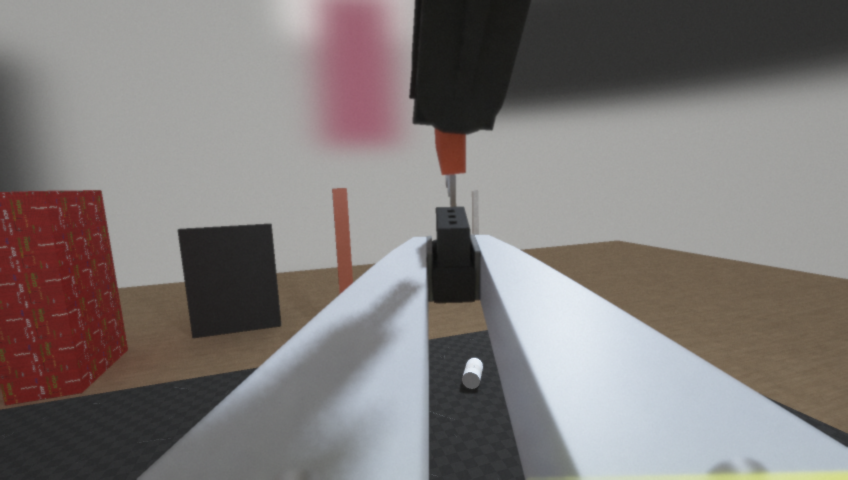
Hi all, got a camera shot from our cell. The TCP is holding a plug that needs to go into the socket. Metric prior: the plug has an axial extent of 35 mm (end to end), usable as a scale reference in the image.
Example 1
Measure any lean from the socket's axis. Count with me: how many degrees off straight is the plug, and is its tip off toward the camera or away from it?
15 degrees, away from the camera.
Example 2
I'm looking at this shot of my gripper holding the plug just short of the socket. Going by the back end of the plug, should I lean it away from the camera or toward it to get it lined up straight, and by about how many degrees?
Away from the camera, 15°
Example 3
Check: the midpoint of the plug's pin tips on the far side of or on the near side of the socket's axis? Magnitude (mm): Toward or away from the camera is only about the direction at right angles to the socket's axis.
Near side, 4.4 mm
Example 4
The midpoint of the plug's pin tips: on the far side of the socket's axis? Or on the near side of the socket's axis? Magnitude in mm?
Near side, 4.4 mm
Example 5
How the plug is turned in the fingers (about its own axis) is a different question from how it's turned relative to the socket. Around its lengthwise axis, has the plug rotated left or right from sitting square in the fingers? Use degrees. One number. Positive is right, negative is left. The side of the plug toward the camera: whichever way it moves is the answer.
0
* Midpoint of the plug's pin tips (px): [450, 195]
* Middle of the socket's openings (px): [451, 216]
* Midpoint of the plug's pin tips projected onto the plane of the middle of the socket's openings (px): [451, 221]
